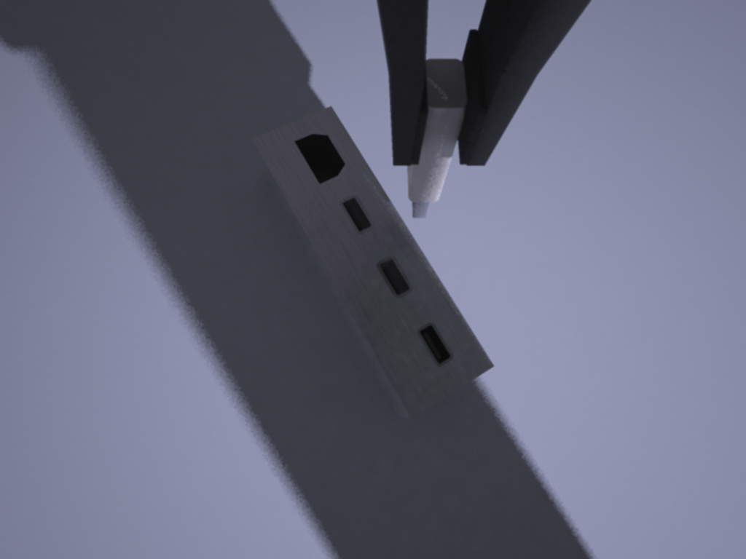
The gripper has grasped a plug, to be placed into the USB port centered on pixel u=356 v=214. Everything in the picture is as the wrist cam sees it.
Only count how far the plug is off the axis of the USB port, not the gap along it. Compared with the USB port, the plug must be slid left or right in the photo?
Left
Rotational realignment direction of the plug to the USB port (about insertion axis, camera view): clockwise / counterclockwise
counterclockwise
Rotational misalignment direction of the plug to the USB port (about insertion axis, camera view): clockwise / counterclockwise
clockwise
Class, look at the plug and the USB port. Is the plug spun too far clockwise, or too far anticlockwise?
clockwise
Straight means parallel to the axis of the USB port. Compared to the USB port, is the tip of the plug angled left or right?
Right.
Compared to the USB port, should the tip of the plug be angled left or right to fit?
Left.
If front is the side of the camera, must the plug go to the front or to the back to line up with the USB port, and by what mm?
To the front, 5.6 mm.
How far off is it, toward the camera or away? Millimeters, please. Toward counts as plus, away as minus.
-5.6 mm
